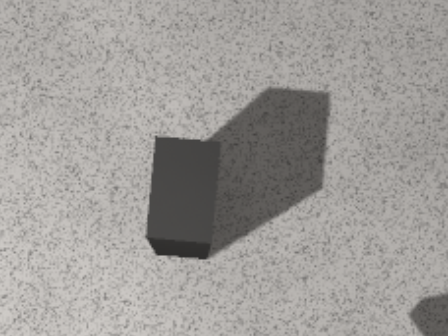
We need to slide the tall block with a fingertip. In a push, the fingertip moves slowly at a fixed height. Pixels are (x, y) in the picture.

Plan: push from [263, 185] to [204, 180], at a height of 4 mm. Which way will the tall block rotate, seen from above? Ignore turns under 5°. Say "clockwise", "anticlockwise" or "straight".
anticlockwise
